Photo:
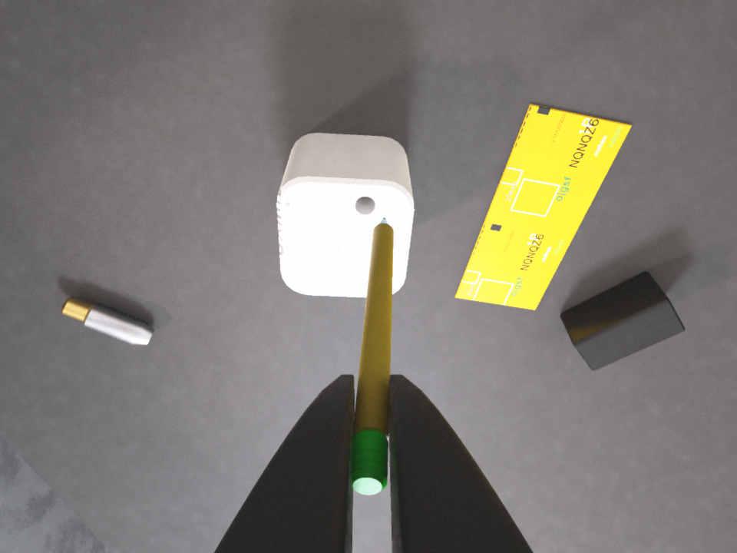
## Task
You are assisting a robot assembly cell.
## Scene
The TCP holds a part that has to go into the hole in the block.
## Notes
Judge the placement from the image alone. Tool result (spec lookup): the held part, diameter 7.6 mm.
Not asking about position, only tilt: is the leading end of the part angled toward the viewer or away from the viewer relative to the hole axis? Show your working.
Leading end at (384, 218)
50 mm back along its center line: (379, 297)
If it were straight, that would be at (388, 304)
The difference has a component of 6.4 px toward the viewer
At about 2.63 px/mm, that's 6.4 / 2.63 = 2.4 mm
Its tail end leans asin(2.4 / 50) = 3° that way, so its leading end points away from the viewer
So: away
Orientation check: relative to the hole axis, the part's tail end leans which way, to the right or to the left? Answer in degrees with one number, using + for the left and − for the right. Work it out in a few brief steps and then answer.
Leading end at (384, 218)
50 mm back along its center line: (379, 297)
If it were straight, that would be at (388, 304)
The difference has a component of 9.3 px to the left
At about 3.41 px/mm, that's 9.3 / 3.41 = 2.7 mm
Its tail end leans asin(2.7 / 50) = 3° that way, so its leading end points to the right
So: 3
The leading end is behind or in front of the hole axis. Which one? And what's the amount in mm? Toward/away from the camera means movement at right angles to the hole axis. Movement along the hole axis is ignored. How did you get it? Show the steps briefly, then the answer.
Leading end at (384, 218), hole at (365, 205)
Gap along the axis ≈ 8.4 mm
Pushed straight in, it lands at (383, 207)
Its miss has a component of 1.9 px away from the viewer
Scale that way ≈ 2.28 px/mm
Offset = 1.9 / 2.28 = 0.8 mm
So: behind, 0.8 mm
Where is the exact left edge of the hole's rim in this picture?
(354, 206)
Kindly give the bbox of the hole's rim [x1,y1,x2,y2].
[354, 196, 375, 214]
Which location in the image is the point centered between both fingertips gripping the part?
(371, 388)
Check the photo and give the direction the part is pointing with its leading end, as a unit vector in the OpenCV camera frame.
[0.06, -0.56, 0.83]
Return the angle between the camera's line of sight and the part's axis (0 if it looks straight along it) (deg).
28 deg
